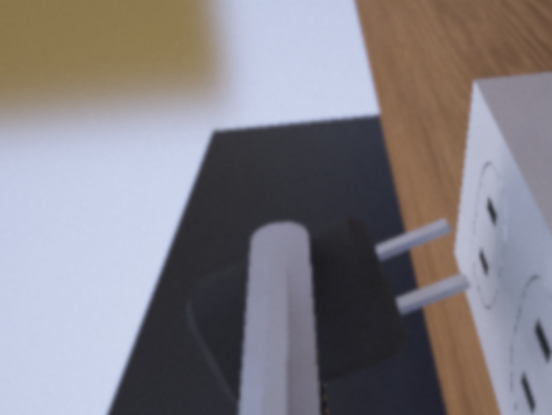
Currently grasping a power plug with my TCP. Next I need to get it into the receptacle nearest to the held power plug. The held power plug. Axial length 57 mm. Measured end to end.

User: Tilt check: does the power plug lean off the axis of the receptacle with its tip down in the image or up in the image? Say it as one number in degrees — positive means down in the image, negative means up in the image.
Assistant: -18
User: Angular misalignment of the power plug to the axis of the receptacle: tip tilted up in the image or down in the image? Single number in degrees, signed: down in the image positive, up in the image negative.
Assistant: -18
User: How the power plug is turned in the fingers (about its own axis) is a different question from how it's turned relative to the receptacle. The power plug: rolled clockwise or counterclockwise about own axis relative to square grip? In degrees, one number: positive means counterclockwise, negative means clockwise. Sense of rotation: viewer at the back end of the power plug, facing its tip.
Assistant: +22
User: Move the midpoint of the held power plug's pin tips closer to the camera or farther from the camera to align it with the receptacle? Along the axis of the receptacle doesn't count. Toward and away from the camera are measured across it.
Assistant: Farther
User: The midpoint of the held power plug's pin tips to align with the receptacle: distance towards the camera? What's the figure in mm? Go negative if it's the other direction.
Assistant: -3.6
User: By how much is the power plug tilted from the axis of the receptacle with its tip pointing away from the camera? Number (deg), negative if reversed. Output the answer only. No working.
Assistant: -6
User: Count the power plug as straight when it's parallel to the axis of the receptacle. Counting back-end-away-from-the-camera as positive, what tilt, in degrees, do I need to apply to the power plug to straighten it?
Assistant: -6 degrees
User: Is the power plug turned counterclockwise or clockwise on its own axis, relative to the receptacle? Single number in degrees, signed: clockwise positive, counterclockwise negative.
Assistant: -21
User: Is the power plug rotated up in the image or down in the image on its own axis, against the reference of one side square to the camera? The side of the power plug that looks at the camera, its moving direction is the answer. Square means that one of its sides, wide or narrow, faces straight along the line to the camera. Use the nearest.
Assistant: Down
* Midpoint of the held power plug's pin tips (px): (458, 252)
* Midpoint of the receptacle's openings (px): (487, 237)
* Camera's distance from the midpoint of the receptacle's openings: 13.0 cm
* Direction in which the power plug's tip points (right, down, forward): [0.91, -0.34, -0.24]
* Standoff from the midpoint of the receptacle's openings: 6.8 mm
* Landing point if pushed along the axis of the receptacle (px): (492, 250)
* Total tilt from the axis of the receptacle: 19°
